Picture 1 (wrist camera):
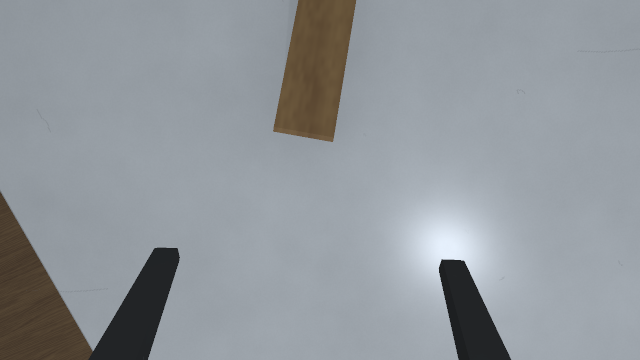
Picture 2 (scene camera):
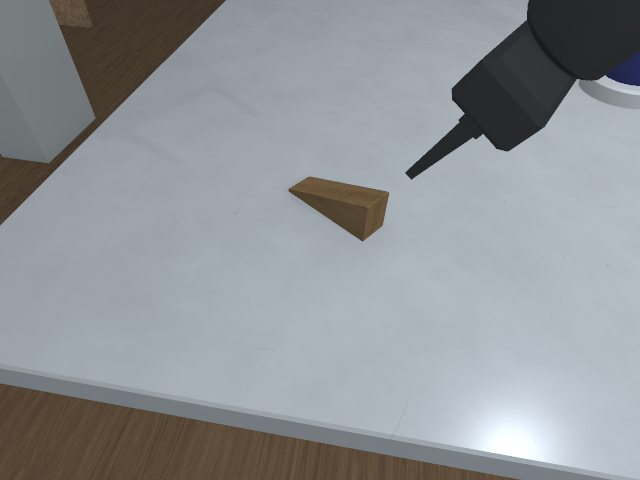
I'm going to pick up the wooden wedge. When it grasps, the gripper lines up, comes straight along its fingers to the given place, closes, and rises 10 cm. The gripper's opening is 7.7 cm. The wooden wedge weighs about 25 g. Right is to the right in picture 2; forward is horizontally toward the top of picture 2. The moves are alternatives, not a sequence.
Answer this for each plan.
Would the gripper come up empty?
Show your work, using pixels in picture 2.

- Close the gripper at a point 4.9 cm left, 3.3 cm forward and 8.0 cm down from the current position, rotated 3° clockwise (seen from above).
Open fingertips: [317, 227] and [374, 179]
Their height above the table: 1.6 cm
Way in: clear.
The fingers overlap it by 1.7 cm from their tips.
Width at the pads: 2.6 cm
Once gripped, the pads press on it about 5° from head-on.
Weight: about 25 g
Center of mass: [345, 204]
The pads can hold that.
Answer: No

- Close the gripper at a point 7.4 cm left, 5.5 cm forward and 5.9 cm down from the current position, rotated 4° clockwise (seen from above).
Open fingertips: [283, 184] and [347, 142]
Their height above the table: 3.8 cm
Way in: clear.
Between the pads: nothing. They close 2.8 cm to the side of it.
Answer: Yes
